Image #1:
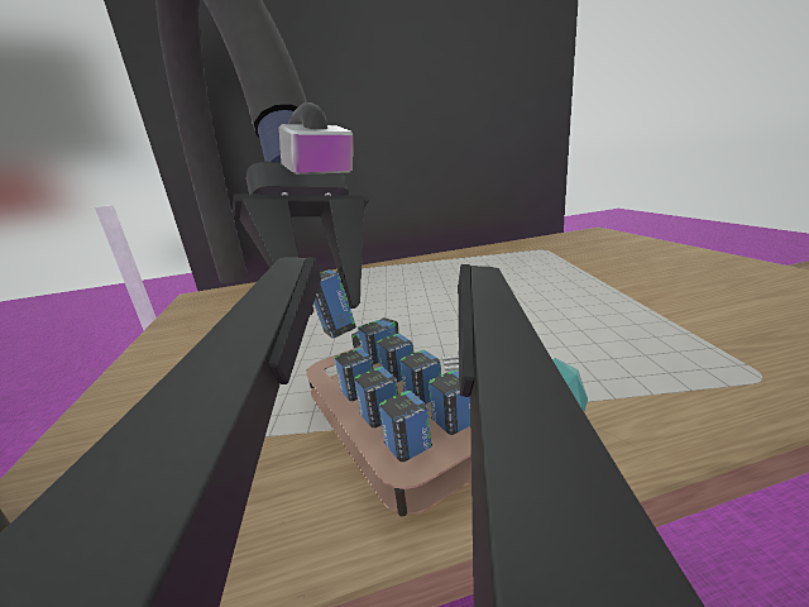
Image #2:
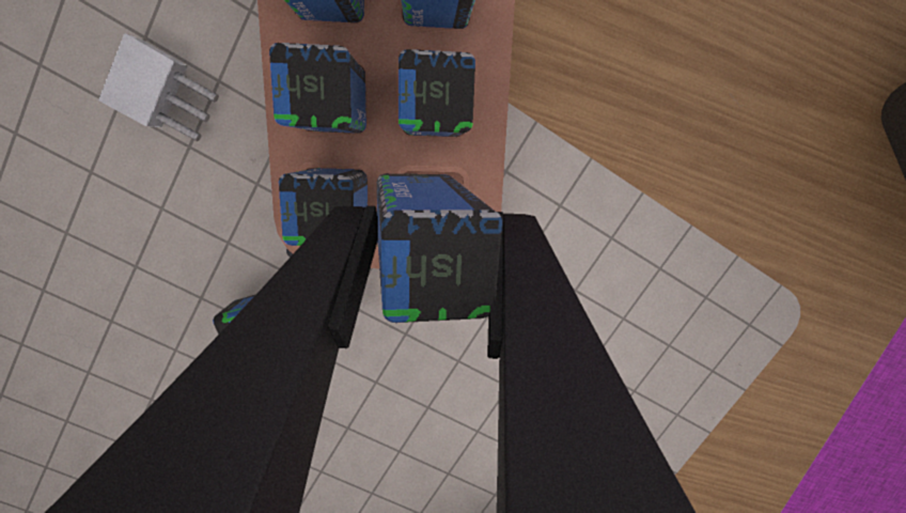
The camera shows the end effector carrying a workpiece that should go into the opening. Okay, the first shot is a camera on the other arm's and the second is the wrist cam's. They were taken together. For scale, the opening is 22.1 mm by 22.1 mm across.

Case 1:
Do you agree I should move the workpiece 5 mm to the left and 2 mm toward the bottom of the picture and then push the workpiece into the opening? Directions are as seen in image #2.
No. That move goes the wrong way. Tilt the workpiece's rear end 7 degrees to the left and 5 degrees toward the top of the picture, pivoting on its tip. Move the workpiece 5 mm to the right and 2 mm toward the bottom of the picture. Then push it straight in.
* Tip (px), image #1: (340, 329)
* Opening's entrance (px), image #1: (340, 369)
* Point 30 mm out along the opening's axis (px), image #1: (334, 335)
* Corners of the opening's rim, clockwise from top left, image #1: (322, 368), (347, 359), (358, 369), (332, 380)
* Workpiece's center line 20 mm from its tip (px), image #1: (332, 306)
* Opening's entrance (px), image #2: (432, 202)
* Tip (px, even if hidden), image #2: (415, 211)
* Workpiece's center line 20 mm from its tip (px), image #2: (424, 231)
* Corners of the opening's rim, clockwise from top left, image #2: (401, 170), (464, 172), (461, 233), (401, 232)
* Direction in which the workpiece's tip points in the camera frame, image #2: [-0.19, -0.33, 0.93]
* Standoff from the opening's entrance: 34 mm
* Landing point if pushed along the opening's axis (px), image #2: (417, 197)
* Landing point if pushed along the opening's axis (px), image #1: (347, 367)
